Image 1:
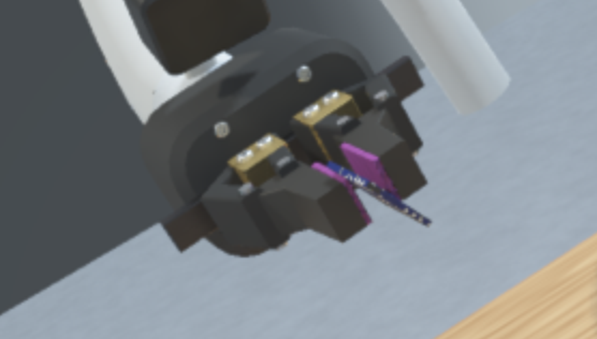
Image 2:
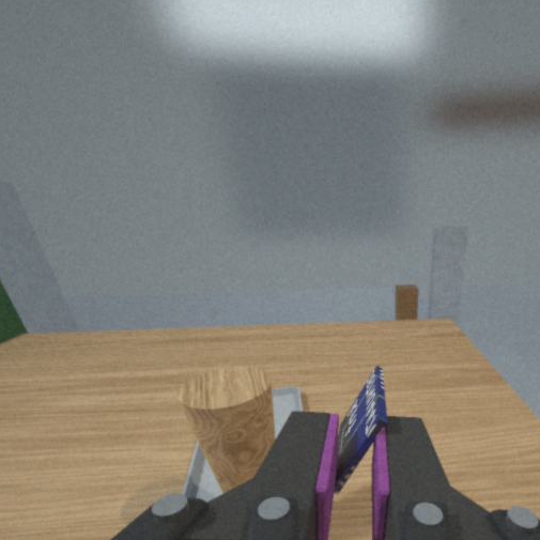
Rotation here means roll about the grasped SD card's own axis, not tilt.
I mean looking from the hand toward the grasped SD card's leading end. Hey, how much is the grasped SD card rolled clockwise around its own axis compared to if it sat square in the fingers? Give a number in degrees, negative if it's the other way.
25.8

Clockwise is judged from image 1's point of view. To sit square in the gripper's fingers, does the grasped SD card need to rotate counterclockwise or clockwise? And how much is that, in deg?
25.8 deg clockwise

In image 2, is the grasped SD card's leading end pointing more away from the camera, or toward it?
away

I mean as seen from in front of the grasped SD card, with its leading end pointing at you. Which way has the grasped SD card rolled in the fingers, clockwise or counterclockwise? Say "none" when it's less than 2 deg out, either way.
counterclockwise
